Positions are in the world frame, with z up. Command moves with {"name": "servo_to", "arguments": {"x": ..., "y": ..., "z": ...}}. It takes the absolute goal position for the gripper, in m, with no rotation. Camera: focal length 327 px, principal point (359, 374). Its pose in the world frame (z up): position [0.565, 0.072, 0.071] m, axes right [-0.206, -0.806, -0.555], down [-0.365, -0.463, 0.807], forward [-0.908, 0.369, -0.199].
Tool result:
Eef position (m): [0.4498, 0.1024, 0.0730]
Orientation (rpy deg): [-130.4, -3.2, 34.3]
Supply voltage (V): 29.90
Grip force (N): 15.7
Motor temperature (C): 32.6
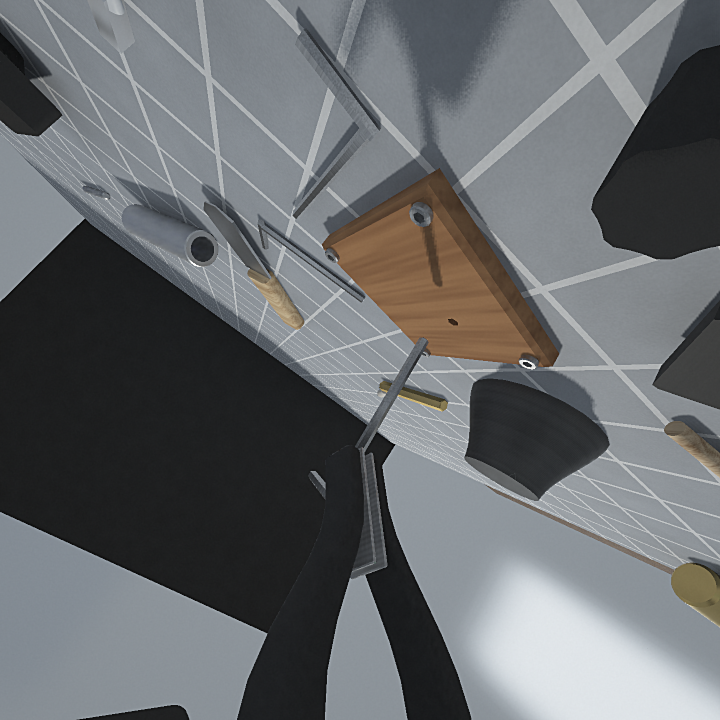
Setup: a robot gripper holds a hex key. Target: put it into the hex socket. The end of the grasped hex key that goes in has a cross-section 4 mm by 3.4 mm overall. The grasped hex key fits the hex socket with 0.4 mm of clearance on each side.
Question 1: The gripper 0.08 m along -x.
{"name": "servo_to", "arguments": {"x": 0.3698, "y": 0.1024, "z": 0.0730}}
